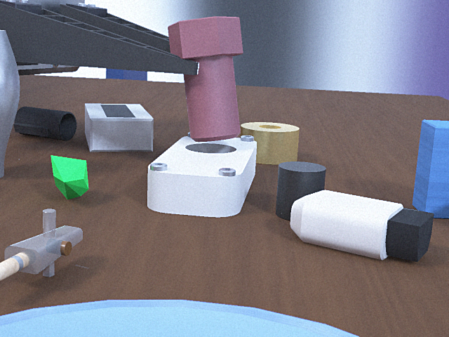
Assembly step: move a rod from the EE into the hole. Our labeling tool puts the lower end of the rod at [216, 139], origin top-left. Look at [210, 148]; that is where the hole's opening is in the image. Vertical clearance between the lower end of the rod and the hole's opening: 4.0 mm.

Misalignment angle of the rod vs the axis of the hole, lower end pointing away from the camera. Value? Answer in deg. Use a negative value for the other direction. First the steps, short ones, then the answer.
If it were straight, the rod would be seen about 80° from end-on
It's seen about 86° from end-on
Its upper end leans 86 - 80 = 6° farther from the camera, so its lower end points closer to the camera
=> -6

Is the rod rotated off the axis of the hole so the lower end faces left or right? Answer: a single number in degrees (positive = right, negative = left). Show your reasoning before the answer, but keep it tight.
Lower end at [216, 139]
50 mm back along its center line: [204, 33]
If it were straight, that would be at [220, 32]
The difference has a component of 16.4 px left
At about 2.15 px/mm, that's 16.4 / 2.15 = 7.6 mm
Its upper end leans asin(7.6 / 50) = 9° that way, so its lower end points right
=> 9
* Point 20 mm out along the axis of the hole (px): [212, 106]
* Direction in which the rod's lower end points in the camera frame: [0.11, 0.99, 0.12]
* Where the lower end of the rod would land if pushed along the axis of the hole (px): [215, 147]
